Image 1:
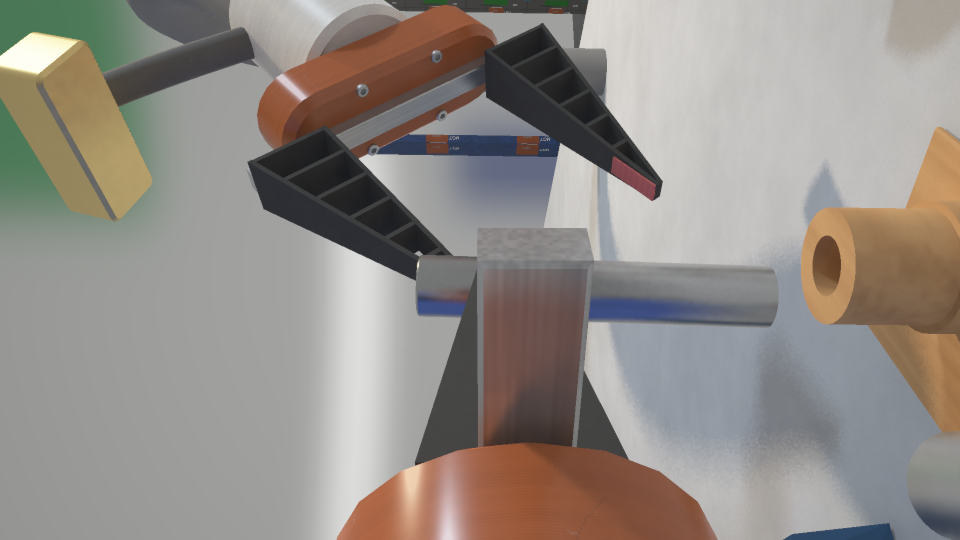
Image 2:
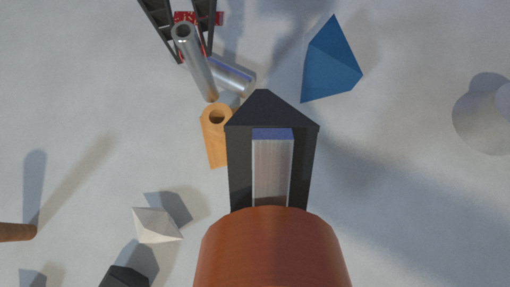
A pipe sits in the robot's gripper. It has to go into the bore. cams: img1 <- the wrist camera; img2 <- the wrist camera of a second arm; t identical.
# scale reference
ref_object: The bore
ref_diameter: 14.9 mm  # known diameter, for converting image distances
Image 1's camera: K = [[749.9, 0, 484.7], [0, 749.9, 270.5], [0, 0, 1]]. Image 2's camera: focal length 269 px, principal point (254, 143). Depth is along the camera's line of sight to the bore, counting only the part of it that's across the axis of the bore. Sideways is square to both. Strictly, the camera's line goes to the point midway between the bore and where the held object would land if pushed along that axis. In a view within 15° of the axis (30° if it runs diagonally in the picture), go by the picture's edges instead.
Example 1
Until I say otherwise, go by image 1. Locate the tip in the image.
(766, 296)

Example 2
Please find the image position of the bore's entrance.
(826, 265)

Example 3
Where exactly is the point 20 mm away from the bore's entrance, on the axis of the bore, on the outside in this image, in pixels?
(744, 264)

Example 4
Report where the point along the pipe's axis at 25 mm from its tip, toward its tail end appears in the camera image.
(658, 293)

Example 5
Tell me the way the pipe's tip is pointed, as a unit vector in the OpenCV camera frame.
[1.00, 0.03, -0.01]

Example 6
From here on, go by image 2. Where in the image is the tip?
(211, 95)

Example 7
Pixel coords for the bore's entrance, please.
(216, 116)

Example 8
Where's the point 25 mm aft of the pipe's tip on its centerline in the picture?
(204, 80)

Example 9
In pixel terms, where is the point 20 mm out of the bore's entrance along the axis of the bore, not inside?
(212, 106)

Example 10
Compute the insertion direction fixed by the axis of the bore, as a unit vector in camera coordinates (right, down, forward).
[0.05, 0.31, 0.95]

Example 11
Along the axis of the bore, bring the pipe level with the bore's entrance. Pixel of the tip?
(215, 104)

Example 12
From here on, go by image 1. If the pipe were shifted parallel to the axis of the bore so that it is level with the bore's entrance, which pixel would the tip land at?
(844, 297)

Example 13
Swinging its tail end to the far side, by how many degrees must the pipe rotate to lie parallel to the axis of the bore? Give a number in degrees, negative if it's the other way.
-1

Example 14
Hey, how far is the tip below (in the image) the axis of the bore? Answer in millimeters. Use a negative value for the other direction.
7

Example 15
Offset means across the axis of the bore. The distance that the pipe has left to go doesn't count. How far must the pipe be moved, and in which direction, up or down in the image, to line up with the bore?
7 mm up

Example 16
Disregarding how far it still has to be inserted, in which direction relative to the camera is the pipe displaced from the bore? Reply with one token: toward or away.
toward

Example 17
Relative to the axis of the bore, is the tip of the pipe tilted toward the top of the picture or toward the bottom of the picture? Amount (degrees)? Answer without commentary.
1 degree down

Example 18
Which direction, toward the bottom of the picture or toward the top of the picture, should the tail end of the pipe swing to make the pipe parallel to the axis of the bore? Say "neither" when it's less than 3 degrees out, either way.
neither

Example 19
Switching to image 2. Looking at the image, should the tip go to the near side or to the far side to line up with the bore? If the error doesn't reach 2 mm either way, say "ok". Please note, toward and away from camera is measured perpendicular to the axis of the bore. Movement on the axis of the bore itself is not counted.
Near side

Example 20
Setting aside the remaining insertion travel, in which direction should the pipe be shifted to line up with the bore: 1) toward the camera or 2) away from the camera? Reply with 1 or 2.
1
